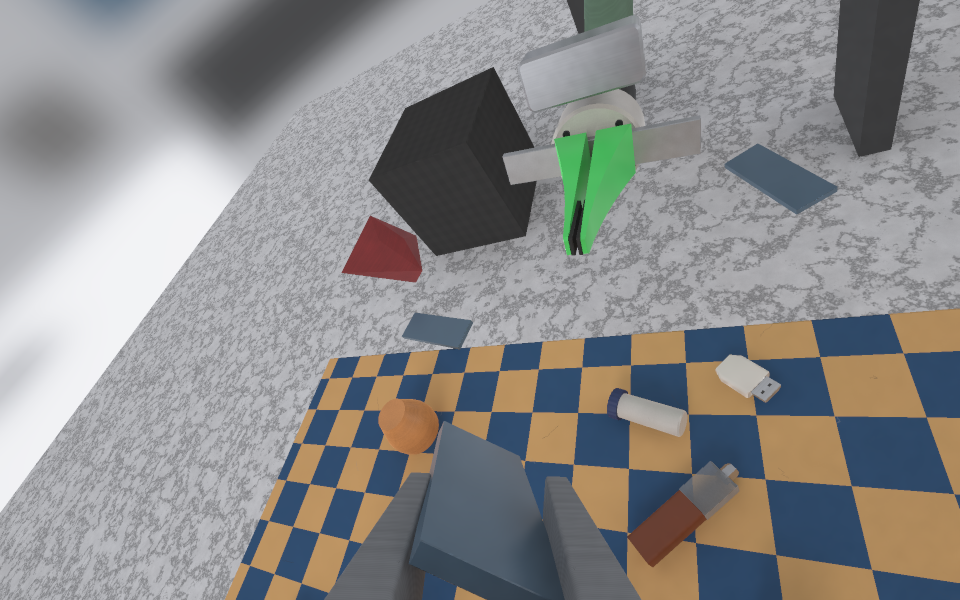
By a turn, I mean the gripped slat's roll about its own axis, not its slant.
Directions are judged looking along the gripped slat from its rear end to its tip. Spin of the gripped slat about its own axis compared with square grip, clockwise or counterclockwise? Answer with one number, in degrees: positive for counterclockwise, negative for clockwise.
-24
